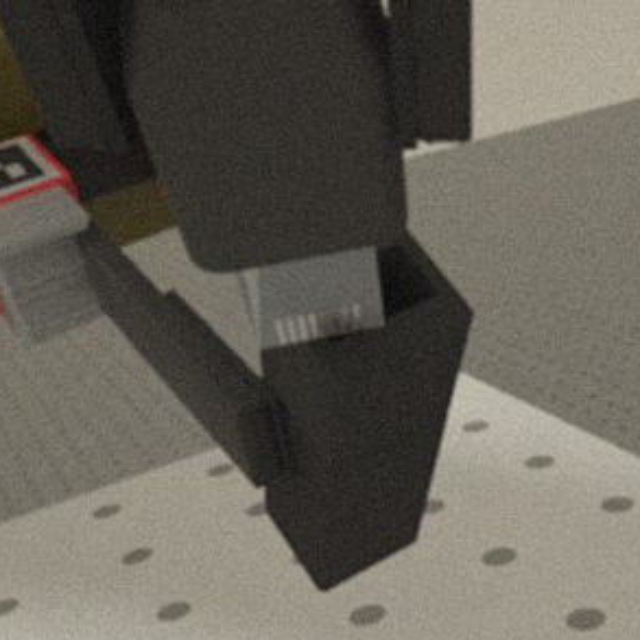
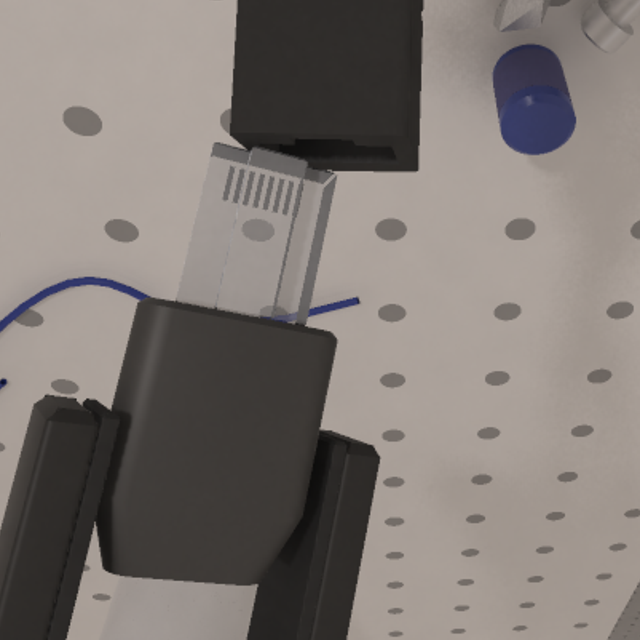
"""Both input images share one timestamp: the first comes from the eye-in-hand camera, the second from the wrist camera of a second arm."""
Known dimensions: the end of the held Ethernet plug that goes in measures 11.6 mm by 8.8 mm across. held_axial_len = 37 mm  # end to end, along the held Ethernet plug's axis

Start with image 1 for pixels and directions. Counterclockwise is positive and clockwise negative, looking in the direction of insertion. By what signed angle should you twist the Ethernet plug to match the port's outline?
+22°
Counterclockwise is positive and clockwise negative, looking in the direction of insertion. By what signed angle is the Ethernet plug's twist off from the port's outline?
-22°
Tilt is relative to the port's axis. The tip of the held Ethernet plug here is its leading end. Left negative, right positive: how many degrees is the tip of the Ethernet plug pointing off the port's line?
9°
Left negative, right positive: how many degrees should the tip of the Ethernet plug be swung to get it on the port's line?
-9°
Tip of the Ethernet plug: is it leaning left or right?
Right.
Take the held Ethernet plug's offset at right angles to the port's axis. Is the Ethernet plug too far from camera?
No
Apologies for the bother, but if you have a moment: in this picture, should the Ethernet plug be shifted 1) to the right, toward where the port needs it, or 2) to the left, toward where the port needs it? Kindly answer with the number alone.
1
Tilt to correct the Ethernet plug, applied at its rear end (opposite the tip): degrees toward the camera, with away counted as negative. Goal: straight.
-2°
